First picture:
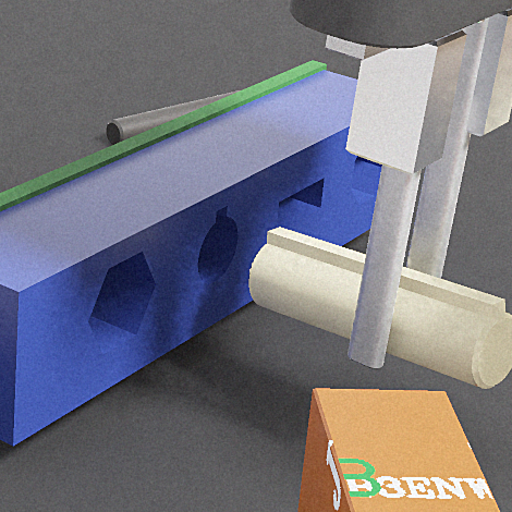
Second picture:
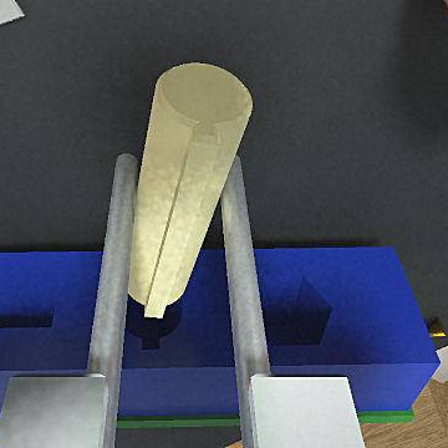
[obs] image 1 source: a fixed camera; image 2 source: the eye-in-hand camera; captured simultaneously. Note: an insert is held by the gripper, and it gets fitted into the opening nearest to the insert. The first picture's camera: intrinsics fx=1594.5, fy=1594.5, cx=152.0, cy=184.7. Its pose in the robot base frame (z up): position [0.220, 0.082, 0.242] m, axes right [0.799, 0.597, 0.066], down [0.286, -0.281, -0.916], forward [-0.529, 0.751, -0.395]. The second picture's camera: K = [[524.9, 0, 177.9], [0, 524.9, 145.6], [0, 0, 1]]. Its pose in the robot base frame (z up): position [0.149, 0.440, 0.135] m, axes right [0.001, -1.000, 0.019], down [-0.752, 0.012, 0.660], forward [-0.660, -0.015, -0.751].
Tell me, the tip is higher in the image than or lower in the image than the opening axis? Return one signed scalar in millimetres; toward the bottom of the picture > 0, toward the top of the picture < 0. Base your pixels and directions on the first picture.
0.6

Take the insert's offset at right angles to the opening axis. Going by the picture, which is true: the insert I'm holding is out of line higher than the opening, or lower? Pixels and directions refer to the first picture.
lower

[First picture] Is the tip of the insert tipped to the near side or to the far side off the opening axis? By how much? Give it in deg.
far side, 11.3 deg

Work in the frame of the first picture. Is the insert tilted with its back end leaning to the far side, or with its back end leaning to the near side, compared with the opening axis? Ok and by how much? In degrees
near side, 11.3 deg

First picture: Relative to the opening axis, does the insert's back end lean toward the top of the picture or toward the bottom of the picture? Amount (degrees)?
up, 1.0 deg

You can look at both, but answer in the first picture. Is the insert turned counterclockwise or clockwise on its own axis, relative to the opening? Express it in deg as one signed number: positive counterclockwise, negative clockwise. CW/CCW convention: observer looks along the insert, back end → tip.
-1.1

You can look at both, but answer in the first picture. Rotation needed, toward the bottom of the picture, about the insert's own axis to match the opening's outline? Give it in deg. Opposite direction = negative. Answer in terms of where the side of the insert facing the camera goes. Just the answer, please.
1.1

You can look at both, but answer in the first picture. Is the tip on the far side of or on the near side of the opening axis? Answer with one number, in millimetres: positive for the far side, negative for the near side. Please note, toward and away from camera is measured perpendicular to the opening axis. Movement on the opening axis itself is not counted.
-1.5
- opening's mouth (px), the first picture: [218, 250]
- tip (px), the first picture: [269, 271]
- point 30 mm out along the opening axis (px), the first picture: [303, 282]
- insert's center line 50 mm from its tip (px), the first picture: [407, 319]
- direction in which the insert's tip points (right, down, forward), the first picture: [-0.69, -0.22, 0.68]
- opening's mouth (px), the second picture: [151, 310]
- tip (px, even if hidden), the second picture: [154, 277]
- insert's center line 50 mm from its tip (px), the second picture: [181, 180]
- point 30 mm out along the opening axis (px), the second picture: [148, 257]
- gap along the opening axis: 19.5 mm
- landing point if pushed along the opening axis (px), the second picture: [156, 311]
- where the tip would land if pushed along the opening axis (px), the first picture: [215, 251]

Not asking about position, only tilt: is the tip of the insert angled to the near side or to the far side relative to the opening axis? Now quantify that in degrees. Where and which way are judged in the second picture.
far side, 7.1 deg

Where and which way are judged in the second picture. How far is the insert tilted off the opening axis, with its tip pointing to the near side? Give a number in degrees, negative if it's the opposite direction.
-7.1
